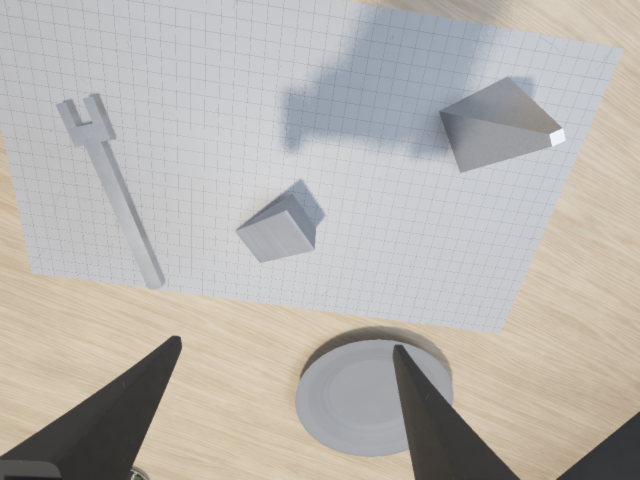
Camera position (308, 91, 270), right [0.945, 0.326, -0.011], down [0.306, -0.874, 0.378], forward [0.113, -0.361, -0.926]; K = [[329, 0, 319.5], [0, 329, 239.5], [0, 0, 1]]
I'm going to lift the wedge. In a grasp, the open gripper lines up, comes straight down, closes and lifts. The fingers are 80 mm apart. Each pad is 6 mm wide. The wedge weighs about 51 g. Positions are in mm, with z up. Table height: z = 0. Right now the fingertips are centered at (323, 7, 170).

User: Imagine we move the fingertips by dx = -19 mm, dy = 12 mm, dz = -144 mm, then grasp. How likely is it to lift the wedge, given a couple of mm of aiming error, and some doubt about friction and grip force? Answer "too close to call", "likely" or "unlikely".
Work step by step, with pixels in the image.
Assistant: Open fingertips: (235, 197) and (339, 201)
Their height above the table: 26 mm
Way in: clear.
The fingers overlap it by 21 mm from their tips.
They meet a corner or a slope.
That's too steep for friction to hold.
Answer: unlikely

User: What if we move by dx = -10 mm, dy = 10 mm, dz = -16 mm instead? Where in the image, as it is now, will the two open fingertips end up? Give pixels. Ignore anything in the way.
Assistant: (176, 291) and (372, 299)

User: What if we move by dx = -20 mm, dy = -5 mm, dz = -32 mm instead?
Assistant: (164, 292) and (335, 298)

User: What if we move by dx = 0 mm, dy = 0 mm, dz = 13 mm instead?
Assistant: (166, 368) and (401, 377)

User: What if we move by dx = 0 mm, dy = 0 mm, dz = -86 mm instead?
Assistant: (237, 249) and (366, 255)

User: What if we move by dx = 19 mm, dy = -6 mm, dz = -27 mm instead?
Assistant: (242, 324) and (413, 331)
